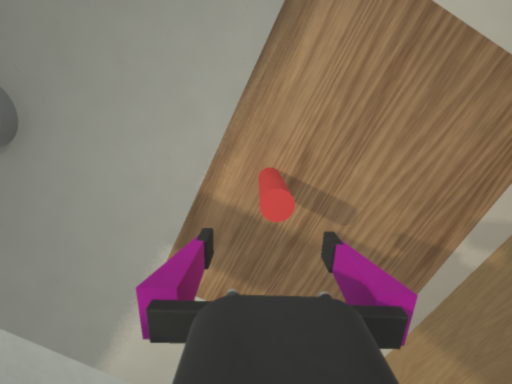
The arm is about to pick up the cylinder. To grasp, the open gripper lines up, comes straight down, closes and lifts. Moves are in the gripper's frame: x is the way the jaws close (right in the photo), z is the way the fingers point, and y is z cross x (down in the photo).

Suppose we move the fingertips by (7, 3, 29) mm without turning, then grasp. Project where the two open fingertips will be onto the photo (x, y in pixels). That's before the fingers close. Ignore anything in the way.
(228, 227) and (319, 230)

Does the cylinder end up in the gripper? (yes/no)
no

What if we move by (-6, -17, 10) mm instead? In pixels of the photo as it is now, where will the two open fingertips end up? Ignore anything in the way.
(206, 213) and (311, 216)

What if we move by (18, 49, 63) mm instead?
(243, 255) and (316, 257)

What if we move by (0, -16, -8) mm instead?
(210, 224) and (328, 227)

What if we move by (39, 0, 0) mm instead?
(270, 243) and (378, 246)

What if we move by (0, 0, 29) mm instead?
(220, 224) and (311, 227)

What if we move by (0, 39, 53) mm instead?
(224, 250) and (302, 253)

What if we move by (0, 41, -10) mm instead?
(212, 302) and (319, 305)
